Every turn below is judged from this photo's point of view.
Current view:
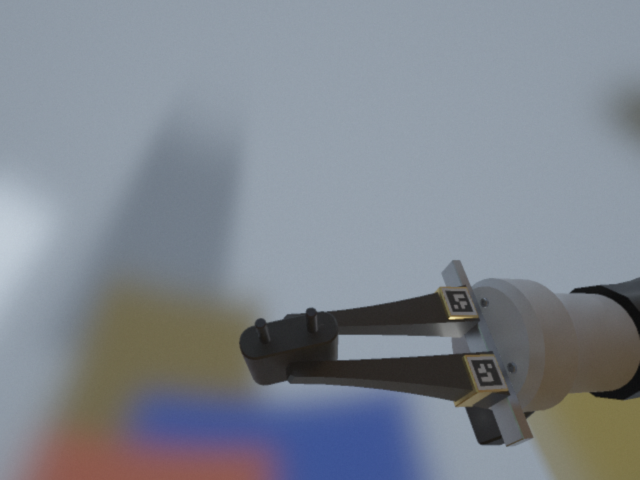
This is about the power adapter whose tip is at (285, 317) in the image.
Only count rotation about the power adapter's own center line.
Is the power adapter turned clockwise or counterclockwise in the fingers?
counterclockwise
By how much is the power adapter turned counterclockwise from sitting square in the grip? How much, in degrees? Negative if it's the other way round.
4.0
